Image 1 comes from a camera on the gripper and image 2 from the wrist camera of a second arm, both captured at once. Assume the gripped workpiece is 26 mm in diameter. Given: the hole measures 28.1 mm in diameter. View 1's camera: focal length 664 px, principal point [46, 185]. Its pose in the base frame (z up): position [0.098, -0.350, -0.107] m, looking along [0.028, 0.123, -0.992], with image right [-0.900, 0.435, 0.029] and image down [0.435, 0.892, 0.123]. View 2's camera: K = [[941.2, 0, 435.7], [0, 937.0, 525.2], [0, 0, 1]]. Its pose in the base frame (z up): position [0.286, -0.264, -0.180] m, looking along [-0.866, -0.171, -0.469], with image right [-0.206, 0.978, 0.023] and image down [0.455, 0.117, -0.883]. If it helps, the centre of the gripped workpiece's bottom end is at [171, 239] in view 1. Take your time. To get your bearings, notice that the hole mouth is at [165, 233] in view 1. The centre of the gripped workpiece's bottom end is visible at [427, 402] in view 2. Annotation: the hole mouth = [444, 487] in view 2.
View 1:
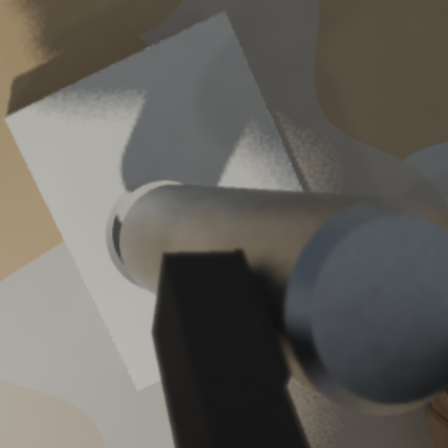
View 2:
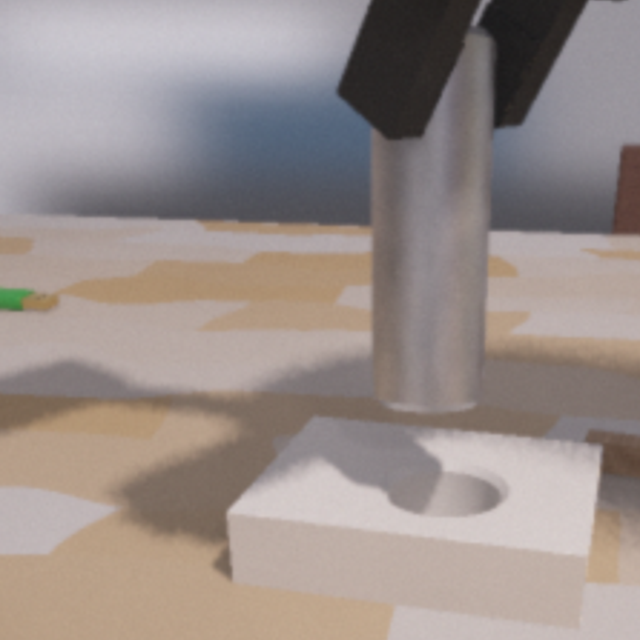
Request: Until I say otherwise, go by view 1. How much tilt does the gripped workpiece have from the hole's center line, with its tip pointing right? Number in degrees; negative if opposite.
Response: -7
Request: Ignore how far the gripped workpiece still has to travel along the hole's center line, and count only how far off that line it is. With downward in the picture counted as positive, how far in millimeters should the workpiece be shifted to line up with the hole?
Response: +3.2 mm
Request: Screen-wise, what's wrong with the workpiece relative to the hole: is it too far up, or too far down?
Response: It's too far up on the screen.
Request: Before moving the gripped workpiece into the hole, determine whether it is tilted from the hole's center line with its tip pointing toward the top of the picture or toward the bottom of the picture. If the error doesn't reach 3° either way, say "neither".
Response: Down
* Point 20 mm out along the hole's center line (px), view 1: [183, 250]
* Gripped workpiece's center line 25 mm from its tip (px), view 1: [214, 252]
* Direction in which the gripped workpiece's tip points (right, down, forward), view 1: [-0.15, -0.02, 0.99]
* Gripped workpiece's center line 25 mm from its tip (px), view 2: [429, 293]
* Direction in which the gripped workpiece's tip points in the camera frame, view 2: [-0.02, 0.95, 0.33]
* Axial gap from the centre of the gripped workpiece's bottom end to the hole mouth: 22.5 mm
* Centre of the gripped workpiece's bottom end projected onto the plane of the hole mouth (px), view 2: [426, 488]
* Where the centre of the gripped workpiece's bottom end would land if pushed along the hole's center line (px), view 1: [153, 222]
